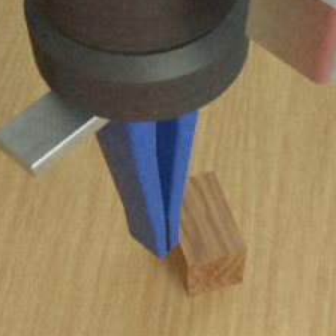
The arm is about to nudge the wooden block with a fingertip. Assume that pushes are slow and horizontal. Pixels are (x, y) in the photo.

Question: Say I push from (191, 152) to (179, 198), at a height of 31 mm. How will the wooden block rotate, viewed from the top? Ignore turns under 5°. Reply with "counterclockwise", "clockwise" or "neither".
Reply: counterclockwise

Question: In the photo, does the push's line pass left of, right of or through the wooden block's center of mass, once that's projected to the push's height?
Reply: Left of it

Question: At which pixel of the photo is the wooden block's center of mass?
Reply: (200, 234)

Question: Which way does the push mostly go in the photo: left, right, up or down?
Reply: down
